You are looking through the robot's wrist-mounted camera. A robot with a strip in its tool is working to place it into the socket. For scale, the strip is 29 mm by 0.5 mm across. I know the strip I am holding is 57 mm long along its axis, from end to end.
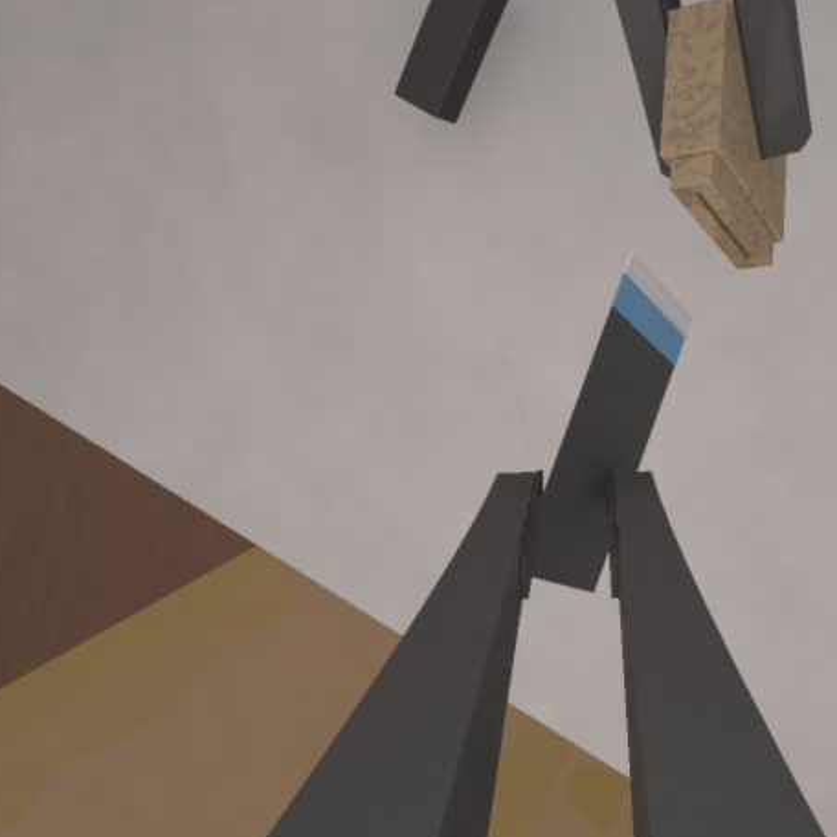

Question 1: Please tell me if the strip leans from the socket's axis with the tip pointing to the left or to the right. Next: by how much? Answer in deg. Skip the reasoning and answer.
16 degrees right
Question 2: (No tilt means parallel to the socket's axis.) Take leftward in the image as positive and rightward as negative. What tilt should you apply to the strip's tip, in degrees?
16°
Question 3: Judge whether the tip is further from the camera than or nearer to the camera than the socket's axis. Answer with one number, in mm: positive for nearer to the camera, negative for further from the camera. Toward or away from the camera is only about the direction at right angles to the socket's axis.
-2.4
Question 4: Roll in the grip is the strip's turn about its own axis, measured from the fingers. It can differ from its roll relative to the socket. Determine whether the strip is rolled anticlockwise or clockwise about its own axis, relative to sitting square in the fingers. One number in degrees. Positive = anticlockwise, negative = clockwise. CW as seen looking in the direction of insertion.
+28
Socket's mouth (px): [726, 231]
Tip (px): [664, 287]
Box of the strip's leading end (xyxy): [632, 252, 691, 317]
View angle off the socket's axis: 66 degrees
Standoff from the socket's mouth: 9.9 mm
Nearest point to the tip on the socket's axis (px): [723, 284]
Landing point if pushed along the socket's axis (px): [667, 235]
